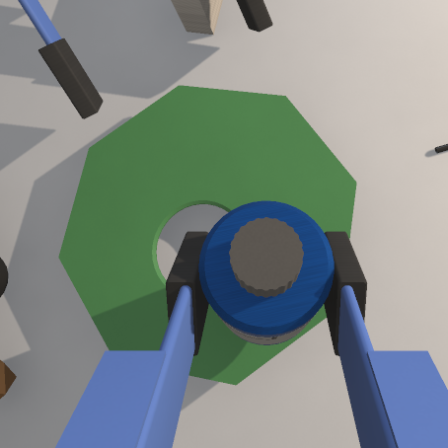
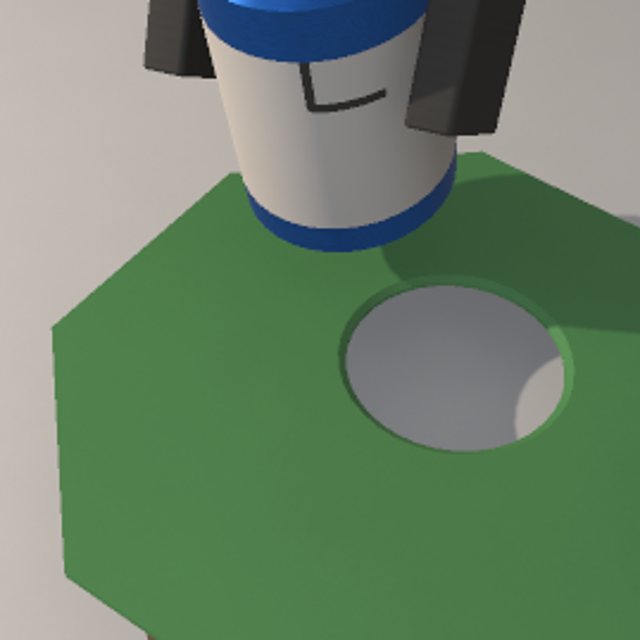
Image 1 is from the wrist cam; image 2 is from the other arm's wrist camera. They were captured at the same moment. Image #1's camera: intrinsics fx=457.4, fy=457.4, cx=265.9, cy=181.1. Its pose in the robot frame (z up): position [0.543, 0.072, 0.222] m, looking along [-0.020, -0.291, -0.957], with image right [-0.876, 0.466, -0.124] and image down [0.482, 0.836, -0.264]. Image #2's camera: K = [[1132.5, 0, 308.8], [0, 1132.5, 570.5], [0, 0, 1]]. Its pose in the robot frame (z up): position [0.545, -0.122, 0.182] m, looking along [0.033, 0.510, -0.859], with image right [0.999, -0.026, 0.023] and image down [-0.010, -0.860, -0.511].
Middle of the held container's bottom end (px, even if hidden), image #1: [266, 292]
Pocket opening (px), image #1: [199, 248]
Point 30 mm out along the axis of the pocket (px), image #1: [179, 238]
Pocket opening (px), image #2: [456, 359]
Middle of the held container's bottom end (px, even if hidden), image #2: [351, 179]
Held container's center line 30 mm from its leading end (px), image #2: [331, 46]
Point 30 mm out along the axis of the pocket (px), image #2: [480, 240]
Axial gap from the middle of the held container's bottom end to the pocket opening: 14.6 mm
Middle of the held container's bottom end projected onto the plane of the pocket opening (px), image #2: [347, 236]
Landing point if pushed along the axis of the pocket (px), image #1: [270, 293]

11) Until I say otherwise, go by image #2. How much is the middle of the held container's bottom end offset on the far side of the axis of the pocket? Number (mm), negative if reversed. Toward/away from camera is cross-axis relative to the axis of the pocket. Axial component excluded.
29.8

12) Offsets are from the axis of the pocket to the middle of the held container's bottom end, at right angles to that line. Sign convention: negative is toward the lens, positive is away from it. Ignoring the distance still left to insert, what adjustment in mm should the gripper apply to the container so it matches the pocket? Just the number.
-29.8

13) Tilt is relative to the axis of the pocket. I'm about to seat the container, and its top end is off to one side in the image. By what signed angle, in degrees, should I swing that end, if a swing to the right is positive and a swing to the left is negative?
9°

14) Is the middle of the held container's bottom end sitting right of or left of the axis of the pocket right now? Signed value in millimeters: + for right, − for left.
-24.4

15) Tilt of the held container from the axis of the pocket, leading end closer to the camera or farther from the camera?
Farther

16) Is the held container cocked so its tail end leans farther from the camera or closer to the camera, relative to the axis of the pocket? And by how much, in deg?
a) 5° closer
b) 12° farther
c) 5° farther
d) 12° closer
a

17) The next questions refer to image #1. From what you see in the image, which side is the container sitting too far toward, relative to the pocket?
The right

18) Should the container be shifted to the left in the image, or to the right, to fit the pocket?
It should be shifted to the left.
